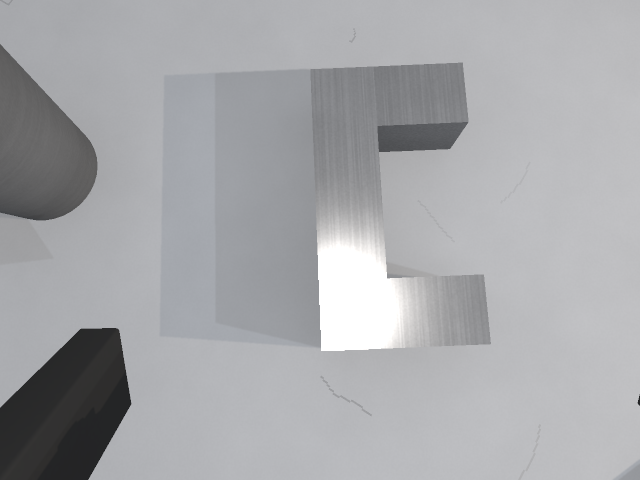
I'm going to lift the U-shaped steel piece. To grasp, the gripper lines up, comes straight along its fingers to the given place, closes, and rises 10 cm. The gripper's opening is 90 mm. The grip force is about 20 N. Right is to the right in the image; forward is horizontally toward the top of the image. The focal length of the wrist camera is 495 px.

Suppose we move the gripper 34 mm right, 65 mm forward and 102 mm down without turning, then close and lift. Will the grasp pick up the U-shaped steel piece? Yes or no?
No

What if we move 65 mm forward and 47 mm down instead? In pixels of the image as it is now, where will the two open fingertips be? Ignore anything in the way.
(205, 125) and (517, 122)

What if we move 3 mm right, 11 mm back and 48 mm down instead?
(205, 395) and (545, 394)

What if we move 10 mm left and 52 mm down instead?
(165, 353) and (490, 352)

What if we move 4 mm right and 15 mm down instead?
(175, 362) and (621, 361)

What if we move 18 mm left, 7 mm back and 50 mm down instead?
(131, 378) and (464, 378)
